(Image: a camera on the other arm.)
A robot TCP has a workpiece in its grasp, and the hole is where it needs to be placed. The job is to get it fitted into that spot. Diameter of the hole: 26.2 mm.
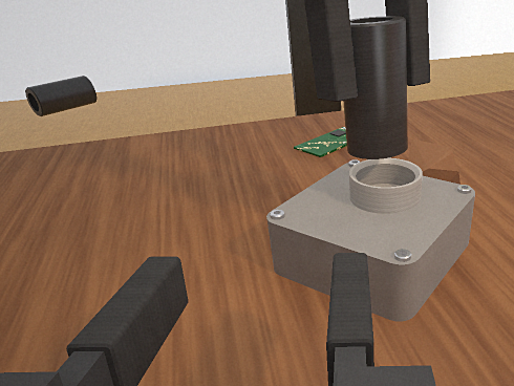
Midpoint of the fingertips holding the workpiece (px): [375, 90]
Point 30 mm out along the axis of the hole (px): [386, 103]
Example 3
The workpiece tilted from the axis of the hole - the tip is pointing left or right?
Right
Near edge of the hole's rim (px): [385, 185]
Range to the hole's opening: 20.4 cm
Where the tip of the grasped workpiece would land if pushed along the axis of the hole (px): [377, 171]
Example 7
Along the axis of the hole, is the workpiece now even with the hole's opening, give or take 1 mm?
No
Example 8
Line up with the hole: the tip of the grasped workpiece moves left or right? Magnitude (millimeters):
Right, 3.6 mm
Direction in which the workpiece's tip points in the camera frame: [0.08, 0.86, 0.50]
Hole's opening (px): [385, 172]
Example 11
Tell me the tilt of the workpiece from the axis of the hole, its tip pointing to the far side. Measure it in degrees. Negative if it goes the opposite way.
-1.6
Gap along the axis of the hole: 10.7 mm
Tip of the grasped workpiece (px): [377, 148]
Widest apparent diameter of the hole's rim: 60 px
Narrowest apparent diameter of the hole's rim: 25 px
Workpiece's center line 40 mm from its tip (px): [372, 48]
